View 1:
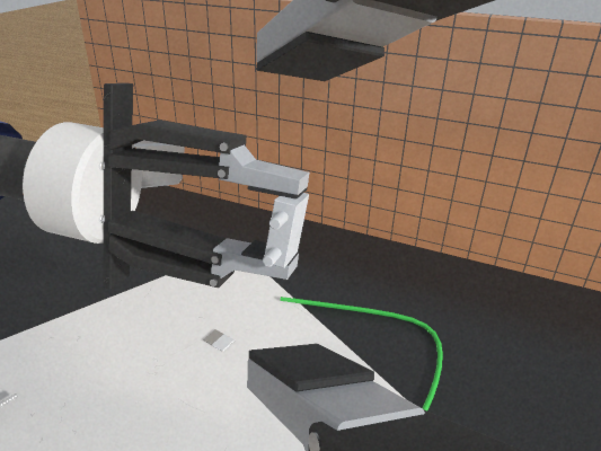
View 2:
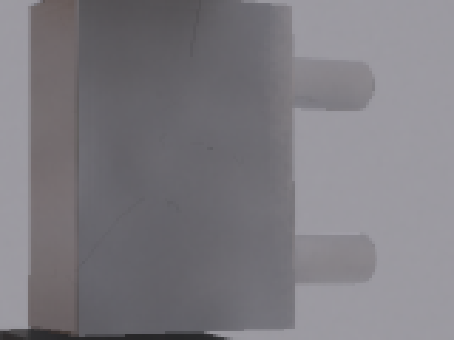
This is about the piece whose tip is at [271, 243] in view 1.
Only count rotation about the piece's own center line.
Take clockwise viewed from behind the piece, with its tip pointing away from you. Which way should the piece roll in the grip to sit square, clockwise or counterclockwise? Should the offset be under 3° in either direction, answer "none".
Clockwise

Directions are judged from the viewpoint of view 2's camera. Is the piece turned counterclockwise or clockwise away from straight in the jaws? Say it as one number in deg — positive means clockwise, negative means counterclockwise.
-4

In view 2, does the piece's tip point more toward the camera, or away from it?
Away

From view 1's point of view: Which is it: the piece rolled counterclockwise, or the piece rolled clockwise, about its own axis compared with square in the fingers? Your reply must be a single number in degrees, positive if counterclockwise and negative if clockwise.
-4

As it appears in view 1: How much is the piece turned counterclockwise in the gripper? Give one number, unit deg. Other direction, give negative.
-4
